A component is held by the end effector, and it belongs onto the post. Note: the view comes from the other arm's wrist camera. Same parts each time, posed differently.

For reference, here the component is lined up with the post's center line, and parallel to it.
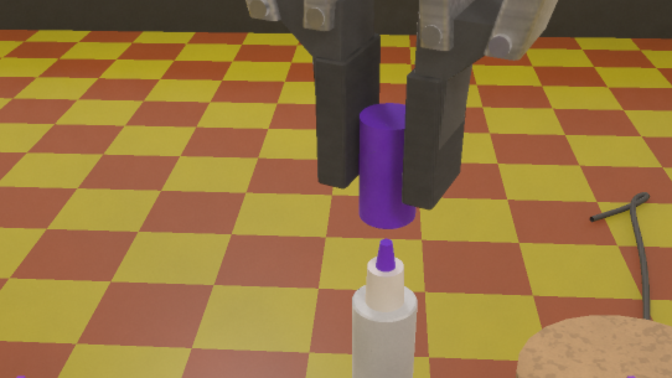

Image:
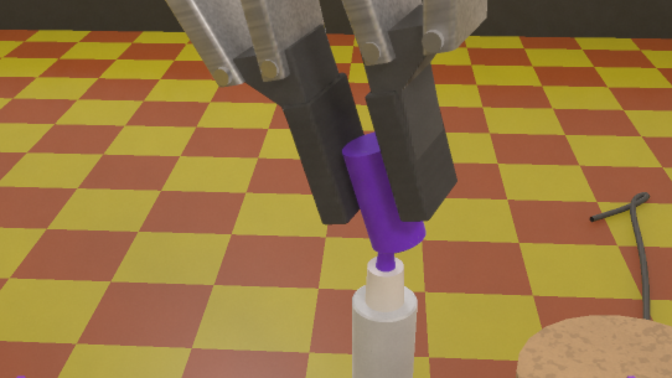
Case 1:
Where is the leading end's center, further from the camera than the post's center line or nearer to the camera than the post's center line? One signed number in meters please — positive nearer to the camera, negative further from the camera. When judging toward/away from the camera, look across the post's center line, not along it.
+0.0021
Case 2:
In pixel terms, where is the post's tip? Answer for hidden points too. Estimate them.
[386, 242]
